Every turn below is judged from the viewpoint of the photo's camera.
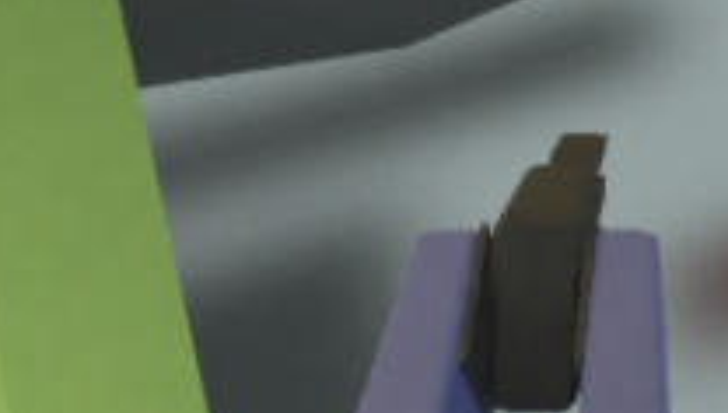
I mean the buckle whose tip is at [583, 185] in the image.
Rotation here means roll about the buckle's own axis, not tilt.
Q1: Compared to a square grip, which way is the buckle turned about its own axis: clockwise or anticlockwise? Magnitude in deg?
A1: clockwise, 3°
